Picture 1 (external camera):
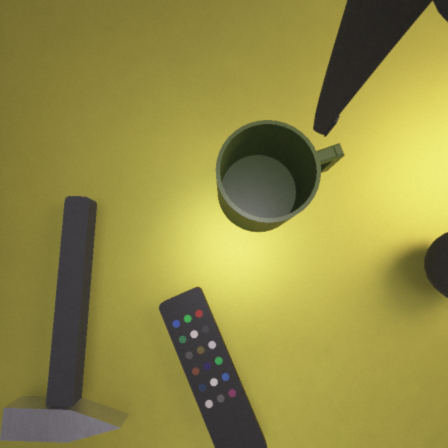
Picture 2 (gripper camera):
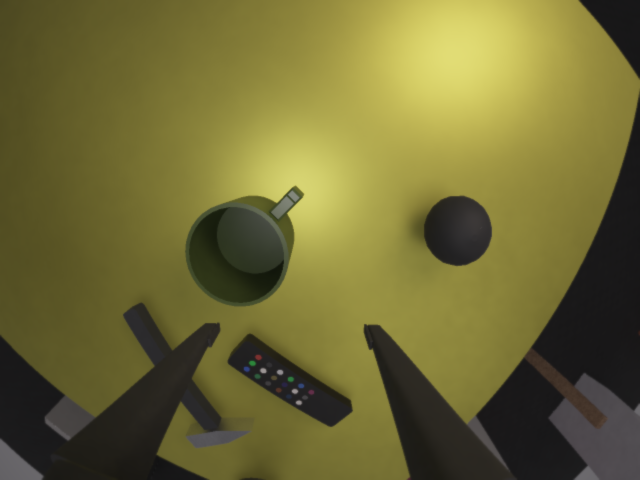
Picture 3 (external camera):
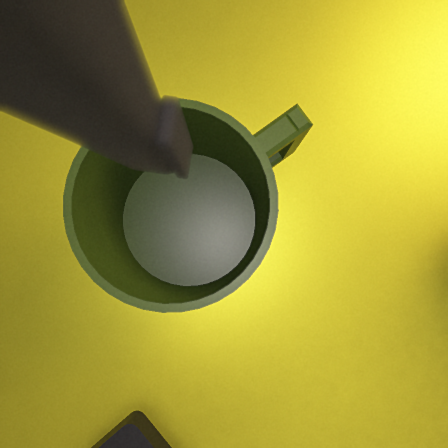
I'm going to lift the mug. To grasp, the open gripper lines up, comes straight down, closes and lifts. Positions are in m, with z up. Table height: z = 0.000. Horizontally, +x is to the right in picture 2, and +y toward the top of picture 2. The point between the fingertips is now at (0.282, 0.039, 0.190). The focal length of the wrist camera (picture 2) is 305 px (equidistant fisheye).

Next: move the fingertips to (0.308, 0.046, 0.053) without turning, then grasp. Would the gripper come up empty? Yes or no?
Yes

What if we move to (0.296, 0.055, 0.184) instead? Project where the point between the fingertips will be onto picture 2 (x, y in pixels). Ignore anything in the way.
(321, 293)

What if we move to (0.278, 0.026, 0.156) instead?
(288, 321)

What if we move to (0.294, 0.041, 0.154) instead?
(316, 295)

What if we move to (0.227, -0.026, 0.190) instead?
(202, 420)
